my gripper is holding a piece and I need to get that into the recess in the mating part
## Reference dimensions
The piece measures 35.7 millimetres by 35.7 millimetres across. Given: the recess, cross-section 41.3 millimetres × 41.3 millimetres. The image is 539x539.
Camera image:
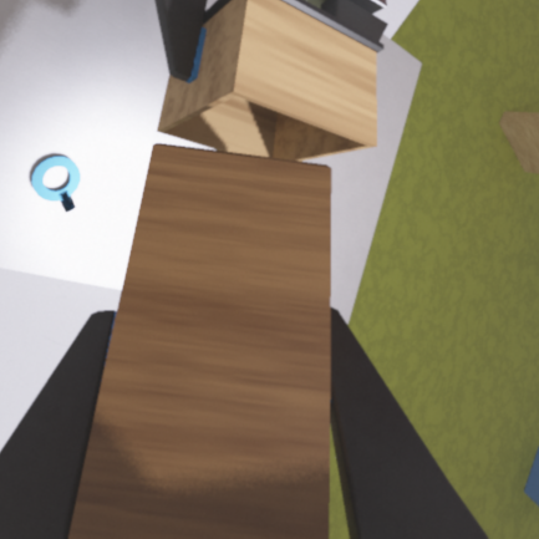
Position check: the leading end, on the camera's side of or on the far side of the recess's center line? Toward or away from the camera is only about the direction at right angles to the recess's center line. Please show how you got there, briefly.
Leading end at (235, 172), recess at (258, 138)
Gap along the axis ≈ 13.1 mm
Pushed straight in, it lands at (242, 121)
Its miss has a component of 14.4 px towards the camera
Scale that way ≈ 1.17 px/mm
Offset = 14.4 / 1.17 = 12.3 mm
Final answer: camera's side
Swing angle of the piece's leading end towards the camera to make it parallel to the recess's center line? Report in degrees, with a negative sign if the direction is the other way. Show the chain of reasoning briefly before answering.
Leading end at (235, 172)
50 mm back along its center line: (205, 440)
If it were straight, that would be at (199, 436)
The difference has a component of 3.1 px towards the camera
At about 2.28 px/mm, that's 3.1 / 2.28 = 1.4 mm
Its rear end leans asin(1.4 / 50) = 2° that way, so its leading end points away from the camera
Final answer: 2
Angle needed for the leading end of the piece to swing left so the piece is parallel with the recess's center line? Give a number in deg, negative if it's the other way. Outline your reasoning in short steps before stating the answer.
Leading end at (235, 172)
50 mm back along its center line: (205, 440)
If it were straight, that would be at (199, 436)
The difference has a component of 6.4 px right
At about 5.37 px/mm, that's 6.4 / 5.37 = 1.2 mm
Its rear end leans asin(1.2 / 50) = 1° that way, so its leading end points left
Final answer: -1
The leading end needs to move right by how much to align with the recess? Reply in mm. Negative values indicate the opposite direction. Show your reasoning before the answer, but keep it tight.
Leading end at (235, 172), recess at (258, 138)
Gap along the axis ≈ 13.1 mm
Pushed straight in, it lands at (242, 121)
Its miss has a component of 17.5 px left
Scale that way ≈ 3.74 px/mm
Offset = 17.5 / 3.74 = 4.7 mm
Final answer: 4.7
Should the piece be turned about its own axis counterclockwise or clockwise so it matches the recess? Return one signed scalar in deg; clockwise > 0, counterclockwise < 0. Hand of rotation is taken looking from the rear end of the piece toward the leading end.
28
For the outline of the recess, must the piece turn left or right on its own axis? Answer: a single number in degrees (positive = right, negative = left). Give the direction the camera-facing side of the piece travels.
28
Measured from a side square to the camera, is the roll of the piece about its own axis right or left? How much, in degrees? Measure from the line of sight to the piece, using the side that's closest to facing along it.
right, 3 degrees
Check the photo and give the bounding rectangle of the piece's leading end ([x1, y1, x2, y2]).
[157, 142, 326, 194]
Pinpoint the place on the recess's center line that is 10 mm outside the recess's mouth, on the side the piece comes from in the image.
(254, 173)
